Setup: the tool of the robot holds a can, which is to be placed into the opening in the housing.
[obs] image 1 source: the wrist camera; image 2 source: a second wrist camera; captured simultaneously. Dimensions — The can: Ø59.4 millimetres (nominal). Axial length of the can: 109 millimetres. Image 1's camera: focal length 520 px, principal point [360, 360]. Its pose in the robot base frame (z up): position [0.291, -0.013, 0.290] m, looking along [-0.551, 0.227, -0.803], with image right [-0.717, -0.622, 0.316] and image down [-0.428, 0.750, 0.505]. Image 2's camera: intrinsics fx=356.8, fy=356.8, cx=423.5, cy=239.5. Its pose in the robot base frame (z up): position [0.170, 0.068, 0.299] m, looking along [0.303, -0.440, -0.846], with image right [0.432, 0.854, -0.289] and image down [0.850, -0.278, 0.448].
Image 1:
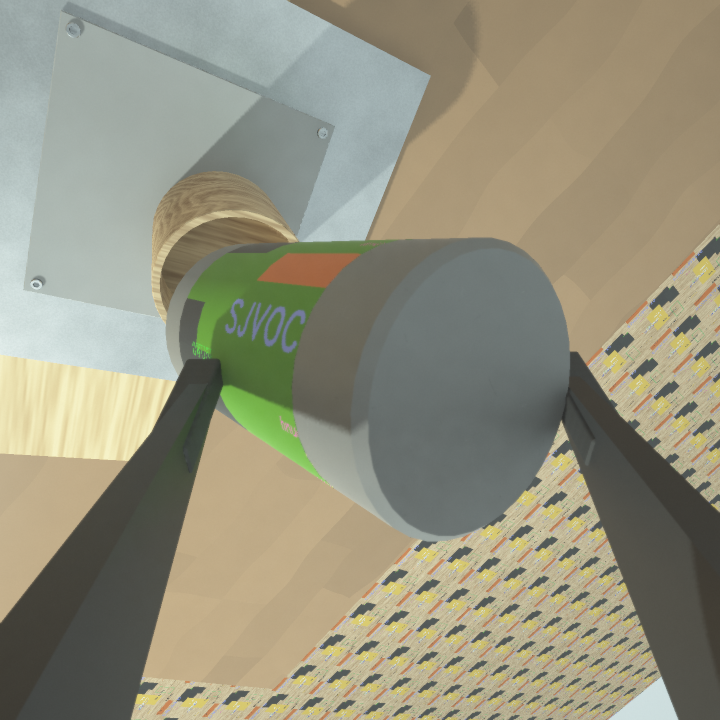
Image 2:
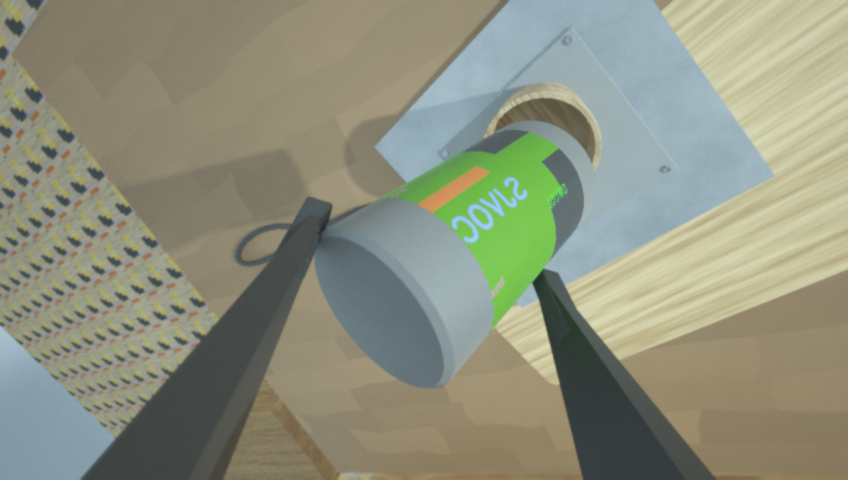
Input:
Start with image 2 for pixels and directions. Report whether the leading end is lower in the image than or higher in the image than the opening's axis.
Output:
lower
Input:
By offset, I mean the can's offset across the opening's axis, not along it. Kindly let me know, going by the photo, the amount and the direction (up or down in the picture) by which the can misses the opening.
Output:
Down, 3.0 mm
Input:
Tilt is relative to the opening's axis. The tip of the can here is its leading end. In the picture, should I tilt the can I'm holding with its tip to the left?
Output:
Yes
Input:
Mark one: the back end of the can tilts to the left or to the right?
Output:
left
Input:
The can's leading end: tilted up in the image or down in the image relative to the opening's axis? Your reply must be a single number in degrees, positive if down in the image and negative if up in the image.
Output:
-8
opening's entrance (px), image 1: [236, 288]
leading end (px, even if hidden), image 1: [249, 328]
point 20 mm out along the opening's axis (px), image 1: [242, 307]
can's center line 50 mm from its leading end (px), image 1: [322, 349]
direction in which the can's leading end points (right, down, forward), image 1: [-0.58, -0.17, 0.80]
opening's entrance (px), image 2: [538, 153]
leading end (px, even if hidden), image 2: [533, 180]
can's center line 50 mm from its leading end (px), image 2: [477, 227]
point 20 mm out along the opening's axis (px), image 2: [537, 162]
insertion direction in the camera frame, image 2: [0.29, -0.45, 0.85]
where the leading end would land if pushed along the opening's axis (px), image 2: [536, 158]
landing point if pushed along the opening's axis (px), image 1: [234, 281]
